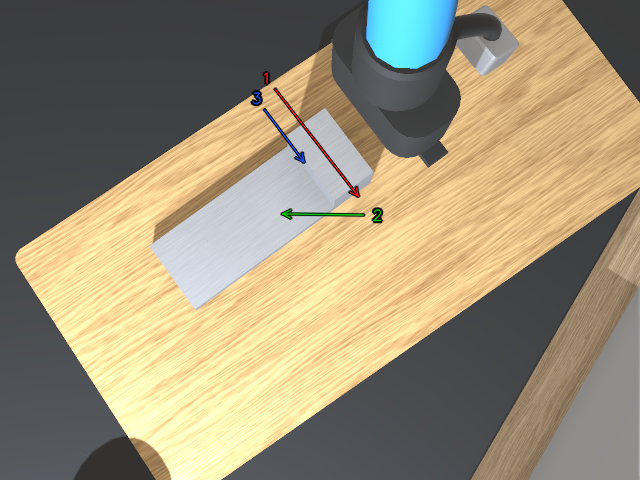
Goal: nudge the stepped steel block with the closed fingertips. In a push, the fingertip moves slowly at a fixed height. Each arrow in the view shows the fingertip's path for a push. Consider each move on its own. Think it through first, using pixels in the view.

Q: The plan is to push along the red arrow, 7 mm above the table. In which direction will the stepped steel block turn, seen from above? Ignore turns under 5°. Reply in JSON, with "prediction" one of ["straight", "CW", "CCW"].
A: Center of mass: [288, 191]
Path: [275, 89] to [358, 195]
Looking along the push, its line passes 41 mm left of the center of mass.
Pushing on the left turns it clockwise.
Answer: {"prediction": "CW"}

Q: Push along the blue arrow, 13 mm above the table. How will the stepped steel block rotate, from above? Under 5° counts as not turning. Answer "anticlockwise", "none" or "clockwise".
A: Center of mass: [288, 191]
Path: [264, 109] to [303, 161]
Looking along the push, its line passes 23 mm left of the center of mass.
Pushing on the left turns it clockwise.
Answer: clockwise
